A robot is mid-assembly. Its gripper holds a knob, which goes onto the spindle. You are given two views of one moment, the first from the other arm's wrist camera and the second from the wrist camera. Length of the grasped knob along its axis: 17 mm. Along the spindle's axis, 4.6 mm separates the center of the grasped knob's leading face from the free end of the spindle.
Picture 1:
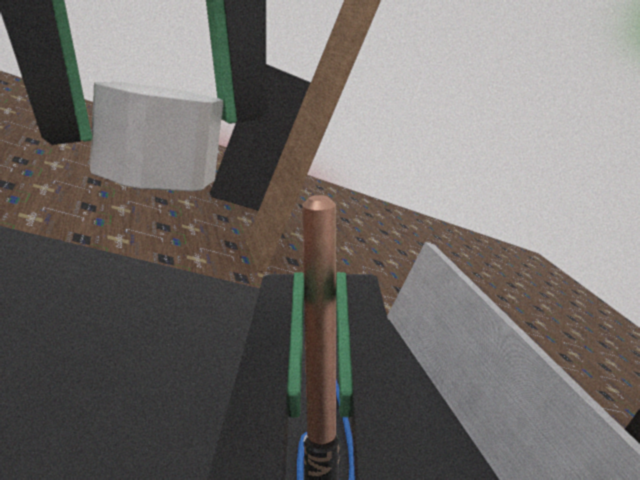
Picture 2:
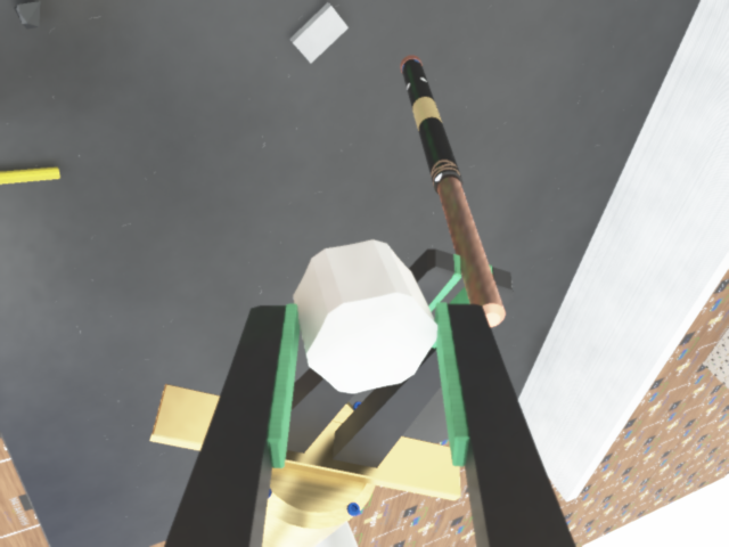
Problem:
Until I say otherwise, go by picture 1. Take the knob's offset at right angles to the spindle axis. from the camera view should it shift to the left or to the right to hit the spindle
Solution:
to the right
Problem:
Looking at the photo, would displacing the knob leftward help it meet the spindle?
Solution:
No
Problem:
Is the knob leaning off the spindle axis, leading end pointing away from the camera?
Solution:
No
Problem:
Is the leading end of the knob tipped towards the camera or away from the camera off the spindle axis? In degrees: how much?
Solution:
Towards, 2°
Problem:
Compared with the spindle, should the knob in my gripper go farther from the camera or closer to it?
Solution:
It should go closer to the camera.
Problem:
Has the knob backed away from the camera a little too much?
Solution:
Yes
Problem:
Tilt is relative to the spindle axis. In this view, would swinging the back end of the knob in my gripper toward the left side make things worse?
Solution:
No
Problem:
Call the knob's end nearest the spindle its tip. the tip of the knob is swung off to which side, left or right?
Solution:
left
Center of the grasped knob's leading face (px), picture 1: (154, 176)
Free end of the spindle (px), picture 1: (319, 198)
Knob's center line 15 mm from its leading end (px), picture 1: (160, 102)
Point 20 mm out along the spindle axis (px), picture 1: (318, 98)
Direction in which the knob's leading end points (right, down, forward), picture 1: [-0.16, 0.95, 0.28]
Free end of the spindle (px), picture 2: (490, 319)
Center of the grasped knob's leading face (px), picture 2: (353, 289)
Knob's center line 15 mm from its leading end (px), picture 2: (370, 338)
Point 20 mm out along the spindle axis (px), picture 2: (511, 386)
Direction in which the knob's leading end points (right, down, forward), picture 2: [-0.23, -0.59, 0.78]
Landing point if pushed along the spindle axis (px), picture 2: (352, 275)
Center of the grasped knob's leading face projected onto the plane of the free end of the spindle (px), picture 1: (156, 198)
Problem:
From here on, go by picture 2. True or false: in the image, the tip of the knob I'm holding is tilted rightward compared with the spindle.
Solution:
False
